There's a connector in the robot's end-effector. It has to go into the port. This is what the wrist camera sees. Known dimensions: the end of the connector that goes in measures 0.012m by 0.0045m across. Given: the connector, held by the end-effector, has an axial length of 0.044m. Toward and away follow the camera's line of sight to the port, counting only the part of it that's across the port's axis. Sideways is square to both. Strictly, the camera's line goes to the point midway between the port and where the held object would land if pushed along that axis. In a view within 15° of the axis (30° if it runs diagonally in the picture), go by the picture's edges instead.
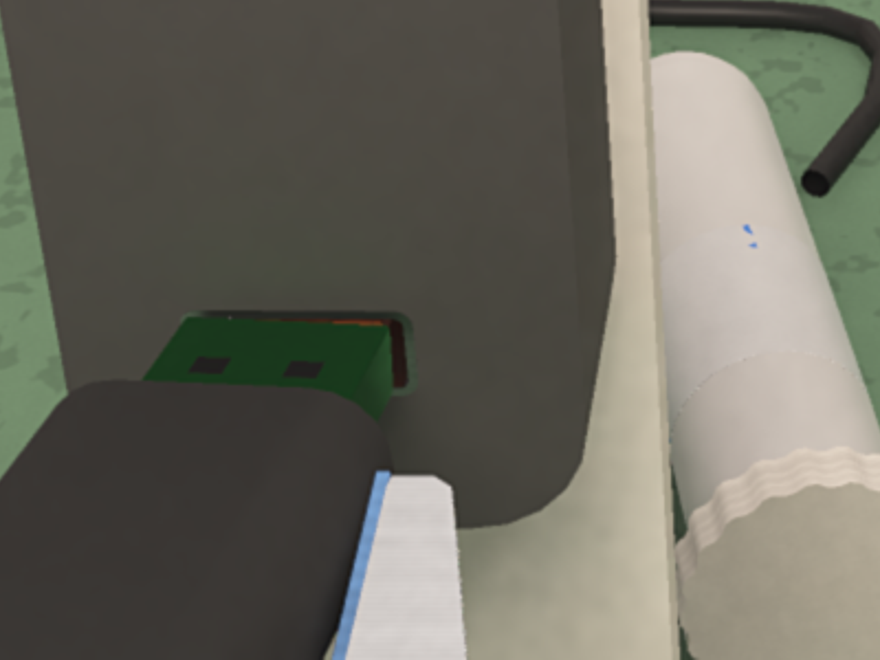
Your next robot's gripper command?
Tilt the connector's back end 7° to the right and 7° further from the camera, pivoting on its leading end. Move the connector 0.5 mm to the right and 1.1 mm further from the camera. Then guide it straight in.
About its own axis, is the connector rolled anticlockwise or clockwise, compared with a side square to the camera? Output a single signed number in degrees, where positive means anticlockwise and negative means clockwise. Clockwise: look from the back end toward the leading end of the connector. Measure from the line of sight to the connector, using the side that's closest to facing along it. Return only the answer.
31
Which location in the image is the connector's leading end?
[289, 354]
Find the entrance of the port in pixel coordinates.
[299, 352]
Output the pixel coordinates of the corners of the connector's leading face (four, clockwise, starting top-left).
[184, 314], [390, 323], [394, 393], [191, 384]
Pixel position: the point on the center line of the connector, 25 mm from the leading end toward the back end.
[135, 606]
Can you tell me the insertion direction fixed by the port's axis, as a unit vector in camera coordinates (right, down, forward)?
[0.02, -0.44, 0.90]
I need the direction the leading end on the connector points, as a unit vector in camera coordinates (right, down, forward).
[0.09, -0.30, 0.95]
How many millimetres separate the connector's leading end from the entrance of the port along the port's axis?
1.7 mm
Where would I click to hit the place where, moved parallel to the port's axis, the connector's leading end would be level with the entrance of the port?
[296, 336]
